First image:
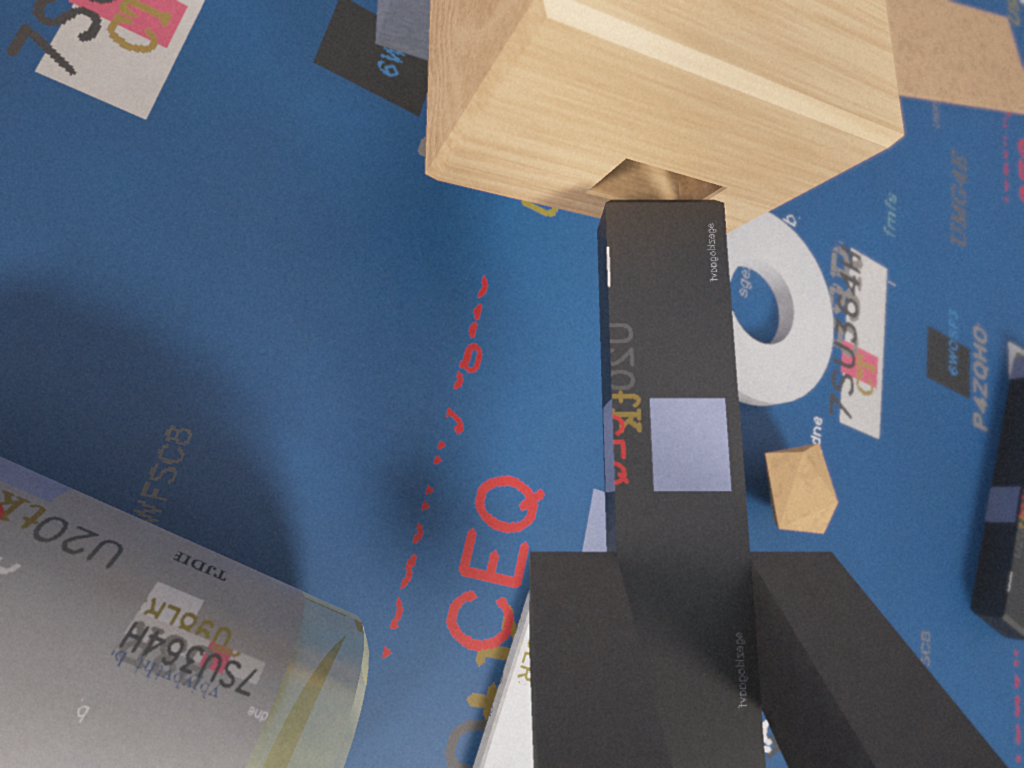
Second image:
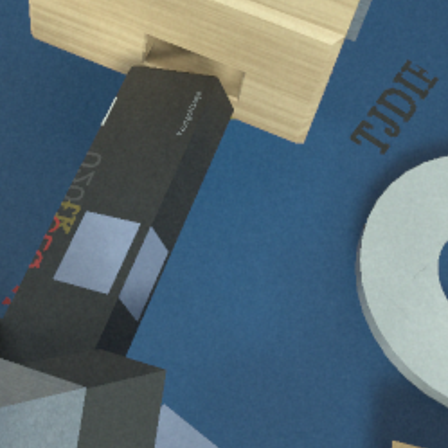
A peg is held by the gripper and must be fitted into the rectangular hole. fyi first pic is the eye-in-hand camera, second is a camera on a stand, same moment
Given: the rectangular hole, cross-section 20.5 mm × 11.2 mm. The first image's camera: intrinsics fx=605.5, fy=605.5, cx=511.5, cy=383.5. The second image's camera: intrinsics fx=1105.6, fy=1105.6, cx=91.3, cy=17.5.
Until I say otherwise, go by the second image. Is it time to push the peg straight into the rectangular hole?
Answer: Not yet. Roll the peg 25.3° clockwise, as seen from its back end. Then guide it straight in.
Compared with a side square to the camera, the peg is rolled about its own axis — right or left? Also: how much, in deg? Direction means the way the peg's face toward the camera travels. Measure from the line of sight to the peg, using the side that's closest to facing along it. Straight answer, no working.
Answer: 33.1° left
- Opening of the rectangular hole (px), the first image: (656, 190)
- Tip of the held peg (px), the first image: (657, 210)
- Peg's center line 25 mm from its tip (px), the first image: (664, 350)
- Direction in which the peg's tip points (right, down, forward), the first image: [0.00, -0.98, 0.19]
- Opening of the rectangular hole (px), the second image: (191, 67)
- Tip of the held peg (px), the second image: (184, 83)
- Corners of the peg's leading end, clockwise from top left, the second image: (140, 65), (217, 76), (229, 100), (154, 89)
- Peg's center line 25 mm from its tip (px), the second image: (134, 188)
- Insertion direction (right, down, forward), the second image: [0.42, -0.76, 0.49]
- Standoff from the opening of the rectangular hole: 3.9 mm
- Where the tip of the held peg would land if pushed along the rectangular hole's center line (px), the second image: (191, 67)
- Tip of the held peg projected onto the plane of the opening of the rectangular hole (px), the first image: (656, 190)
